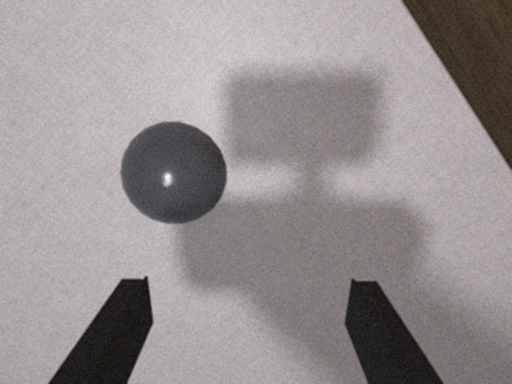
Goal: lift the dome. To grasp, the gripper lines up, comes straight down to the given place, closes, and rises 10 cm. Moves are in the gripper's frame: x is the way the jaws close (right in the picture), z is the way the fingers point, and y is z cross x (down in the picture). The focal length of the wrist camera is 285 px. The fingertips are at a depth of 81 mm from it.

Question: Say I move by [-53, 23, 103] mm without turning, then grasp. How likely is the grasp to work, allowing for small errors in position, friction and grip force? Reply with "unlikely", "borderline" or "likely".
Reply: unlikely
